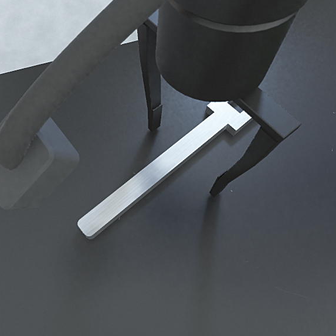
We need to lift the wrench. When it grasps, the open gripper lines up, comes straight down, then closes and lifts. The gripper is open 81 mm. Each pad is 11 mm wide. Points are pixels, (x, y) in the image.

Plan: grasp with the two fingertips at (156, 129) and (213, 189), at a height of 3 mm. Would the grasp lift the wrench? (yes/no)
yes
